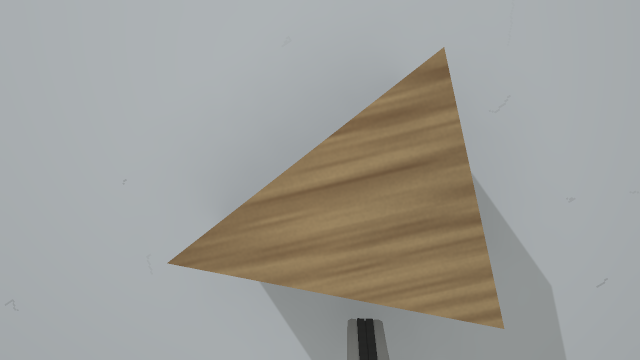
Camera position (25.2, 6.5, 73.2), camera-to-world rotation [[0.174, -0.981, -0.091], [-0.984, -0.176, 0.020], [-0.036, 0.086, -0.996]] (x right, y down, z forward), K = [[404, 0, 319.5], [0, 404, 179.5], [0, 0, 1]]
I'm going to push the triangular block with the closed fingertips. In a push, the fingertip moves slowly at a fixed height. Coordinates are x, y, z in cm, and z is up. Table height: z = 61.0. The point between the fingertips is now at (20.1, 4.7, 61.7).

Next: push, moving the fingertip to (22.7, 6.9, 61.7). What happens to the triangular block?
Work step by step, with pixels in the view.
The push goes from (364, 326) to (305, 227).
In the view, it goes mostly up.
The center of mass is at (362, 202). Projected to the push's height, it's at (359, 195).
The push's line passes left of the center of mass.
Pushing up, left of the center of mass, turns it clockwise.
Answer: It slides, and turns clockwise by about 20° (seen from above).

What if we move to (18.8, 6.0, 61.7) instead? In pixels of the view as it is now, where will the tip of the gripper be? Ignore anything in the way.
(311, 357)
